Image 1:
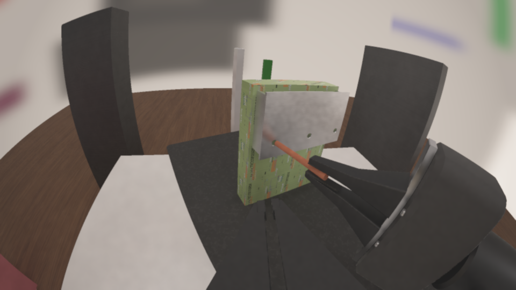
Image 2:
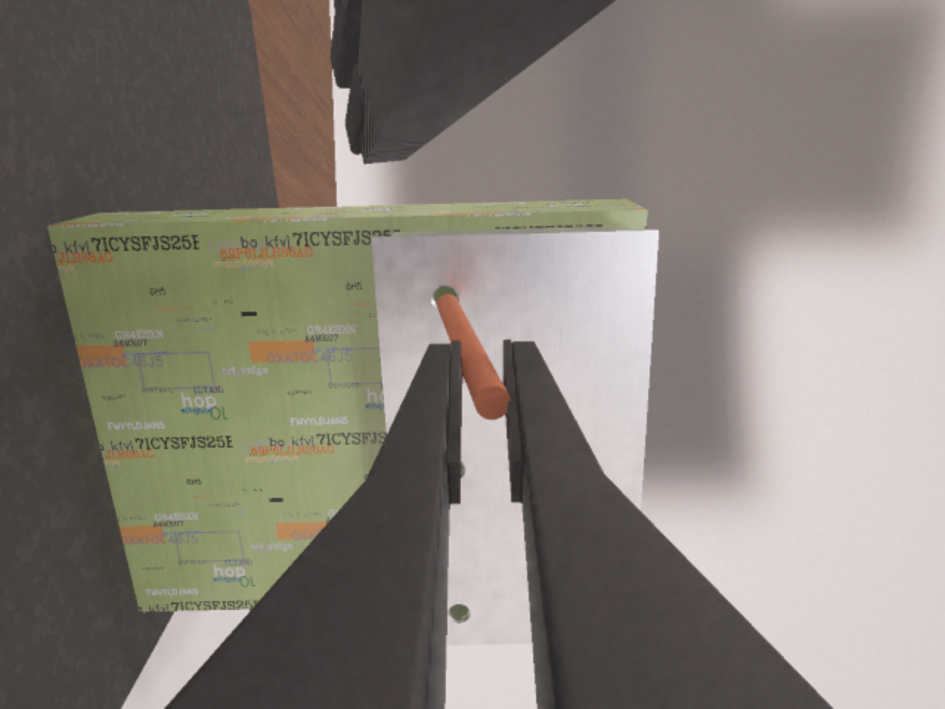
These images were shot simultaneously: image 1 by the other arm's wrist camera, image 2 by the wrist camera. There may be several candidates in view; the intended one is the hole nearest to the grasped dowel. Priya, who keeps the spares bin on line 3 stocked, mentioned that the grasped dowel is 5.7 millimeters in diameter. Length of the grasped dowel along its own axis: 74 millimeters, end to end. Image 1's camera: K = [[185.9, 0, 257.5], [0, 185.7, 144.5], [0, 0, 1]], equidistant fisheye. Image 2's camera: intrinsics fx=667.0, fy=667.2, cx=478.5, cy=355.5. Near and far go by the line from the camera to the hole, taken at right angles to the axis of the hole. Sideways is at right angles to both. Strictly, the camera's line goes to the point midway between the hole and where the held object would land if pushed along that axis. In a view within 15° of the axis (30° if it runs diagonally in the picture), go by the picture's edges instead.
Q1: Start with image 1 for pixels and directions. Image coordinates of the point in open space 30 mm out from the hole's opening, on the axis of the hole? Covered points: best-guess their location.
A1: [291, 157]

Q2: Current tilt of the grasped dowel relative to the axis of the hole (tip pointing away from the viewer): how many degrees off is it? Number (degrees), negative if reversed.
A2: 7

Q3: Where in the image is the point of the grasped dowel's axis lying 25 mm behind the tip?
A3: [290, 152]

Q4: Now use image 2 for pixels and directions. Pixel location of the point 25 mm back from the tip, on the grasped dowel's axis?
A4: [458, 327]

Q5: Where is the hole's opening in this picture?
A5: [445, 298]

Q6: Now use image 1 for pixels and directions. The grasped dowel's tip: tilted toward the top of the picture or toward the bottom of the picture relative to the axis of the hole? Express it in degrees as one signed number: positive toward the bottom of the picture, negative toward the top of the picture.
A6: 4

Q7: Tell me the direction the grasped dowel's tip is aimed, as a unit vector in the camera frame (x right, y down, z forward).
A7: [-0.44, -0.36, 0.82]

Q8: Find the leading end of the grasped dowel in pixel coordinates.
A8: [276, 143]

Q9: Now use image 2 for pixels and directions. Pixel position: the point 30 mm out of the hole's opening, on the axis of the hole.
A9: [439, 332]

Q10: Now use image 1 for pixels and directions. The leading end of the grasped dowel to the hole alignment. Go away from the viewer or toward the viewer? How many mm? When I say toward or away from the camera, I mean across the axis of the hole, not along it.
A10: Toward, 0.4 mm

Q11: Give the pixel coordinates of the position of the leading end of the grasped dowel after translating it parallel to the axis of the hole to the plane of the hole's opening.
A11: [275, 142]

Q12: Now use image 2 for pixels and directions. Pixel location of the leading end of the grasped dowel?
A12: [447, 304]

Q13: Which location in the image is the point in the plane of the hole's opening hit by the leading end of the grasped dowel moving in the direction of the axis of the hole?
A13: [448, 302]

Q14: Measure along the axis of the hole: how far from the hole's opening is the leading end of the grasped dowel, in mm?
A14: 2.7 mm

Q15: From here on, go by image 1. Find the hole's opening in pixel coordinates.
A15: [274, 142]

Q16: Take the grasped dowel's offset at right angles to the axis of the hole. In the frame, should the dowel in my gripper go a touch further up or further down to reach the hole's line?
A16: down

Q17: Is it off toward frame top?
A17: Yes

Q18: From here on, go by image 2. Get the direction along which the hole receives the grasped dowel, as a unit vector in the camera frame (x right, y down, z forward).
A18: [0.00, -0.33, 0.94]
